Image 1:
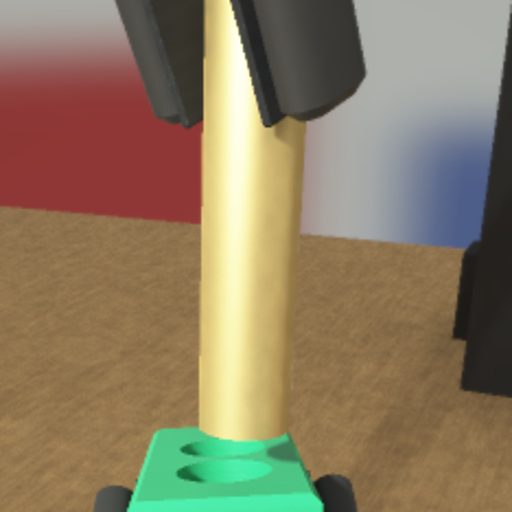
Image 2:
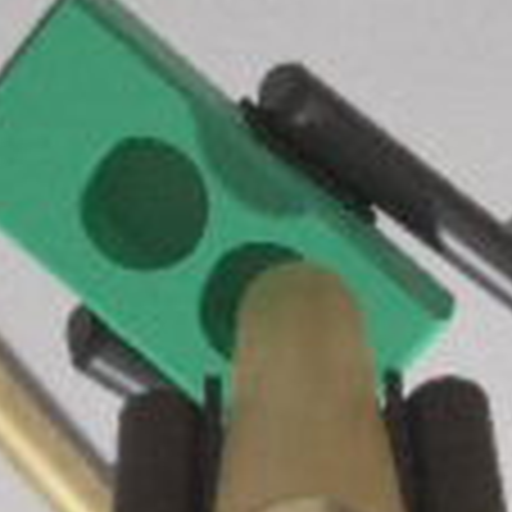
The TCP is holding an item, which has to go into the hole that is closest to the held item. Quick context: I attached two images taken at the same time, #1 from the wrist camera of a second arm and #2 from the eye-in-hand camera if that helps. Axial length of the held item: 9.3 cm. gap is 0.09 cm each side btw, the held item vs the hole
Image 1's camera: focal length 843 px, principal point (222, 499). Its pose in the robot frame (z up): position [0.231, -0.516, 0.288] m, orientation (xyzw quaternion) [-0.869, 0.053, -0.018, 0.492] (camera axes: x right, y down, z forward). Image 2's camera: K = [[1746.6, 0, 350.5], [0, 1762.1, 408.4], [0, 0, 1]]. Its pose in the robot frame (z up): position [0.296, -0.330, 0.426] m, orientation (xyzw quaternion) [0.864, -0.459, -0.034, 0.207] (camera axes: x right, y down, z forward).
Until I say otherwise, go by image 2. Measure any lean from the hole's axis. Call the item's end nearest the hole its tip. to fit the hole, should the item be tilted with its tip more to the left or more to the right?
right

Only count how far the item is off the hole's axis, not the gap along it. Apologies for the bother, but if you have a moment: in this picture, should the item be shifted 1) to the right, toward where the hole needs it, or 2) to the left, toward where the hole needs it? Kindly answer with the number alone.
2

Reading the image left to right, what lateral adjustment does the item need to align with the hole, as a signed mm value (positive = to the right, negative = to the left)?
-5.9 mm
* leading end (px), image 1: (243, 426)
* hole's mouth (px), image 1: (223, 470)
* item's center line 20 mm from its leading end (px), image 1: (248, 305)
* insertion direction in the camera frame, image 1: [0.05, 0.96, 0.27]
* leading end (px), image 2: (300, 322)
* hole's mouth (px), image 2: (262, 307)
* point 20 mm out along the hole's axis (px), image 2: (238, 339)
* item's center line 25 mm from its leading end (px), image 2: (302, 370)
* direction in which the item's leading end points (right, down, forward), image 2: [-0.04, -0.26, 0.97]
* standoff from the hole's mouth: 8.4 mm
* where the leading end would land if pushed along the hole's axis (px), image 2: (308, 309)
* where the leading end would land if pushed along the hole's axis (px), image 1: (245, 475)

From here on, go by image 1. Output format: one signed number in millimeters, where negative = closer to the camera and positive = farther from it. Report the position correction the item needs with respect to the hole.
4.5

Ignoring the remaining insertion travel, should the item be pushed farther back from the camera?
Yes.
